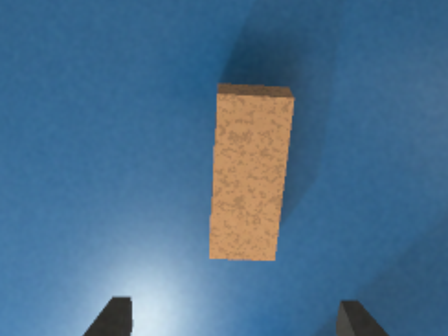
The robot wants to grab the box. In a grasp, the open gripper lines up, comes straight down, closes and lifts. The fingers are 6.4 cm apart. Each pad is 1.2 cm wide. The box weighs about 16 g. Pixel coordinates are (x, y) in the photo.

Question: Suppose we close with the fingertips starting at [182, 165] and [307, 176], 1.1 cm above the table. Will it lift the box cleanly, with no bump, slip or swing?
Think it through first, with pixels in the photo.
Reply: Way in: clear.
The fingers overlap it by 1.0 cm from their tips.
Width at the pads: 3.4 cm
Once gripped, the pads press on it head-on.
Weight: about 16 g
Center of mass: [247, 175], 0.3 cm horizontally from the middle of where it's gripped
The pads can hold that.
Answer: Yes.
